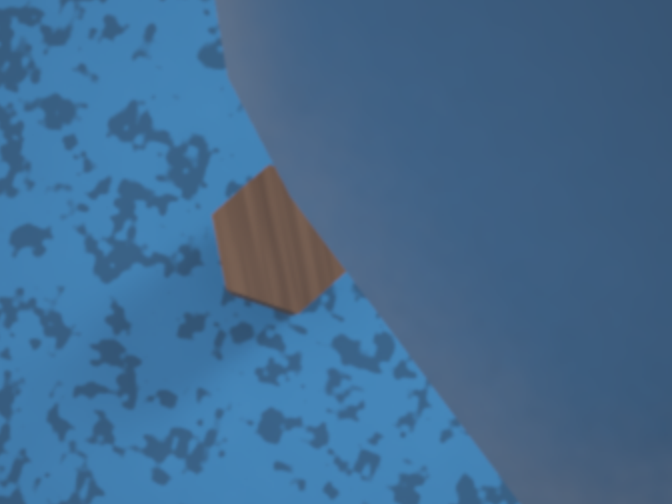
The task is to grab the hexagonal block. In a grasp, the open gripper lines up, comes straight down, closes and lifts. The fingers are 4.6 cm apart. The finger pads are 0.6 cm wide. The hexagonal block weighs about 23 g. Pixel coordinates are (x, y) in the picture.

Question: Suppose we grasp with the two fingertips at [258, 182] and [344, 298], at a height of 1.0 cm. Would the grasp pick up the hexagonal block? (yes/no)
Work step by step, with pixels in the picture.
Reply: Way in: clear.
The fingers overlap it by 2.3 cm from their tips.
Width at the pads: 3.6 cm
Once gripped, the pads press on it head-on.
Weight: about 23 g
Center of mass: [281, 247], 0.7 cm horizontally from the middle of where it's gripped
The pads can hold that.
Answer: yes
